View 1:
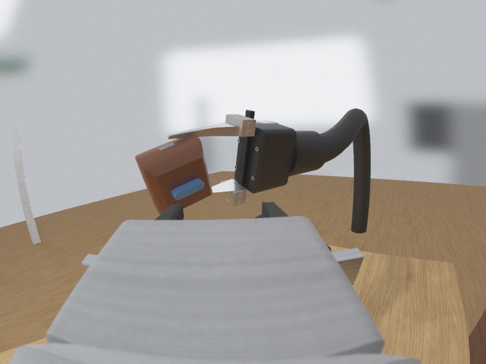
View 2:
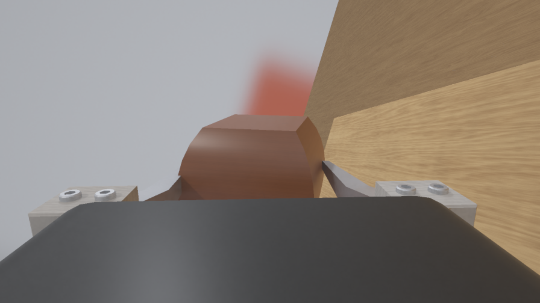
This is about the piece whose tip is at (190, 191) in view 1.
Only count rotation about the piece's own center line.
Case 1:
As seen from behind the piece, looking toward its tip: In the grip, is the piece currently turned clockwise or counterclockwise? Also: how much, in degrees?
Clockwise, 15°
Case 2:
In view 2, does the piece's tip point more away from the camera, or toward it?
Away
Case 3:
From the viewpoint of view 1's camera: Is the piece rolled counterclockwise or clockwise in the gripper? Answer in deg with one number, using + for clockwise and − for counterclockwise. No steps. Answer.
-15
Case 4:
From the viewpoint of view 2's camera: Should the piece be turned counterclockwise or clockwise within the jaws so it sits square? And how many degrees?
Counterclockwise, 15°
